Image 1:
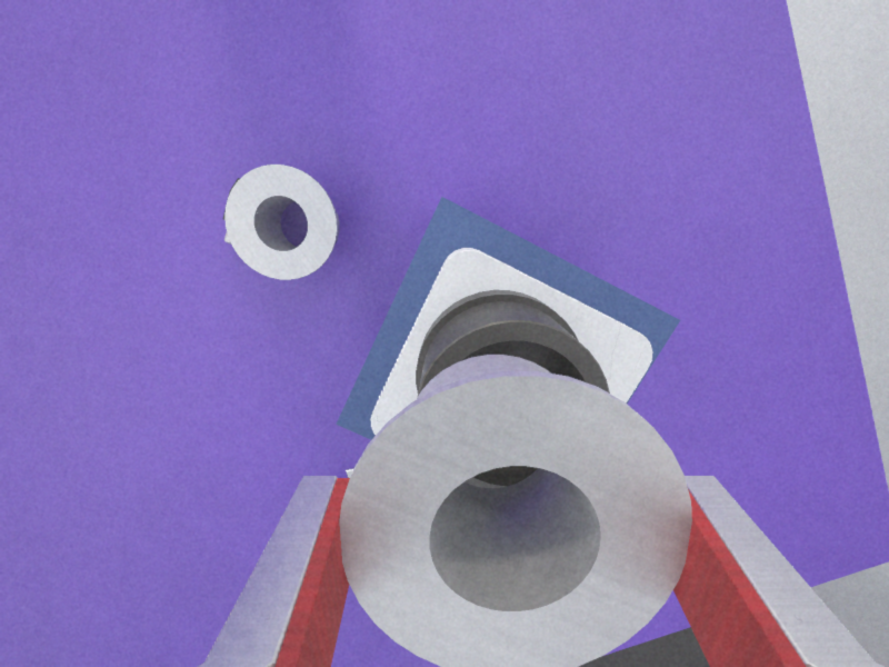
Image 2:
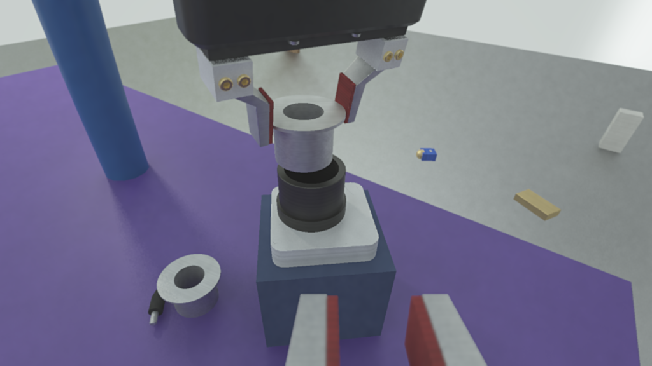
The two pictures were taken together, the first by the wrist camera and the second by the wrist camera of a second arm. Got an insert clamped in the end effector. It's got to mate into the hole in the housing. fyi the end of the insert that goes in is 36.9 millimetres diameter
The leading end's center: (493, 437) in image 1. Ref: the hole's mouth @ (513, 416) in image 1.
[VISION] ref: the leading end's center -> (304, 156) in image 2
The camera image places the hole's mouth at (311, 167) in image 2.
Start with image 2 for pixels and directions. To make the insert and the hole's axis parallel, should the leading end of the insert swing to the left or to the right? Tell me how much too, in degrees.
0°

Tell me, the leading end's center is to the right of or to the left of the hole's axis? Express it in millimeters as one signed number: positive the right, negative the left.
-4.9

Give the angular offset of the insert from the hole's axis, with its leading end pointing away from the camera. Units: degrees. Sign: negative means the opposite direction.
0

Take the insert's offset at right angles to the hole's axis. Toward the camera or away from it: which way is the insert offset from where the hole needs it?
Toward

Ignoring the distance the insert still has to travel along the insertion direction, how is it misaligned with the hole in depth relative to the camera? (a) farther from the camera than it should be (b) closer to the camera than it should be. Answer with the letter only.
b
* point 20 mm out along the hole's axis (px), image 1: (528, 460)
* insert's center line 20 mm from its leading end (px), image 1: (505, 494)
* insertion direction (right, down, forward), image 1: [0.00, -0.24, 0.97]
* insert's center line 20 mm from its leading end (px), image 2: (303, 128)
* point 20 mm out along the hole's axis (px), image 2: (311, 141)
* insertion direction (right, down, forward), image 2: [-0.03, 0.79, 0.61]
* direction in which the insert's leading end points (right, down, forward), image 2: [-0.04, 0.79, 0.61]
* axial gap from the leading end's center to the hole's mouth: 10.6 mm
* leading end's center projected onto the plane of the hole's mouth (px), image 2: (304, 169)
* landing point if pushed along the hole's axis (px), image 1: (489, 416)

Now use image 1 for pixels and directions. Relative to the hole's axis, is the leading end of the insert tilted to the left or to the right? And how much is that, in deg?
0°
